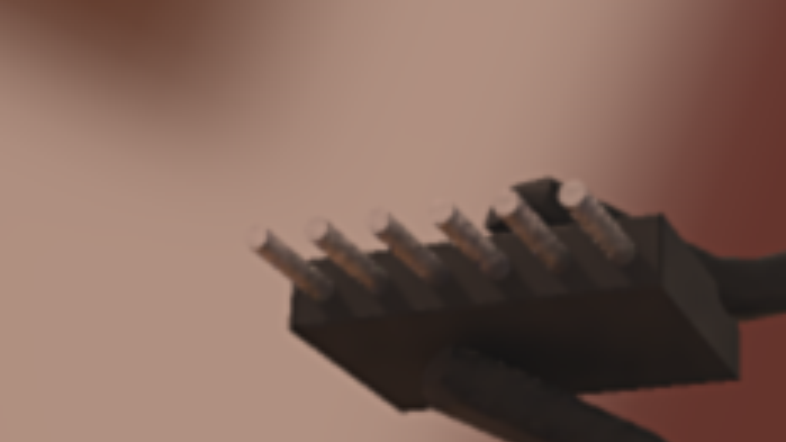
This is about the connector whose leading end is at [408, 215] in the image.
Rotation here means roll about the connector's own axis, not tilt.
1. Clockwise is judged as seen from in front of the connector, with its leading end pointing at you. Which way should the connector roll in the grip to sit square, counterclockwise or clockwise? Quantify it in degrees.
21° clockwise
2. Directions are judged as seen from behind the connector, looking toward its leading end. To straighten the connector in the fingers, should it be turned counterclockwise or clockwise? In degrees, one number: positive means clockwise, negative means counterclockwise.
-21
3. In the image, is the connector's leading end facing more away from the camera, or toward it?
toward
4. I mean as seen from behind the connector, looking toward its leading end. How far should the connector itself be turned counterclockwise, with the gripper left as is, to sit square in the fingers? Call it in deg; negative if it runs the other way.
21
